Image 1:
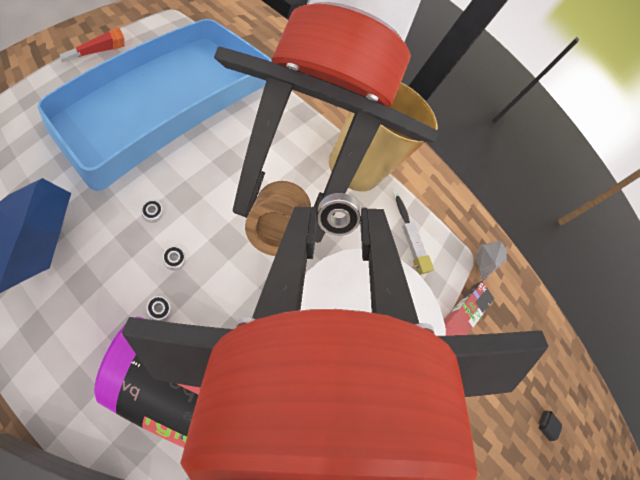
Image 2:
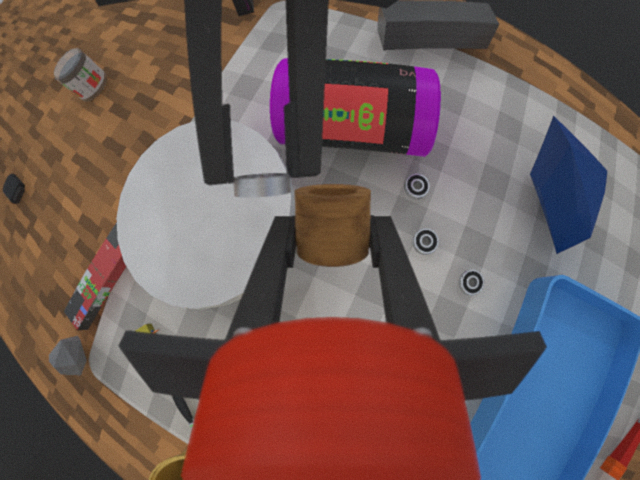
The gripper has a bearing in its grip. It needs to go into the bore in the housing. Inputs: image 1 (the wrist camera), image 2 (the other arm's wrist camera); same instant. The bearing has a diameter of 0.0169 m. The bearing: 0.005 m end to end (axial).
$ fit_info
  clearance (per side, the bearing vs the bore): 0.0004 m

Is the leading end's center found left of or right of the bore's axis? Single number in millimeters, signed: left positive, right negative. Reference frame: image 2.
22.9
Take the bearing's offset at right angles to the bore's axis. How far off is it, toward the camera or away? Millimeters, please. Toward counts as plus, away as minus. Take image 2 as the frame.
+19.2 mm
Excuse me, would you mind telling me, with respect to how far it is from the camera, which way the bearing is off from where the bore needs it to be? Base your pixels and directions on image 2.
Too near the camera
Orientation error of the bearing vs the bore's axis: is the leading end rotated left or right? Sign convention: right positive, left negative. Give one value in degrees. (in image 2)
1
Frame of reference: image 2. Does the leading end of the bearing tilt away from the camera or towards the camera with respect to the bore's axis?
Towards
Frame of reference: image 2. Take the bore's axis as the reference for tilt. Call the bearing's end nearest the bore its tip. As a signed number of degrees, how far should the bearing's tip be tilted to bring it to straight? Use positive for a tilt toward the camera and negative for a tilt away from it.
-4°
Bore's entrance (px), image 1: [275, 231]
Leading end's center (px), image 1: [339, 211]
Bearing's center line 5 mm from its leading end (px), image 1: [338, 218]
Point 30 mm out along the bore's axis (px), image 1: [261, 275]
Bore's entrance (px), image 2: [332, 190]
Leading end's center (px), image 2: [262, 193]
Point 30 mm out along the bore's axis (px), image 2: [331, 105]
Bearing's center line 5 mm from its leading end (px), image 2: [261, 176]
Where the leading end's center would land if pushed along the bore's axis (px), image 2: [262, 204]
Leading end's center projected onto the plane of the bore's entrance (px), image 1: [339, 207]
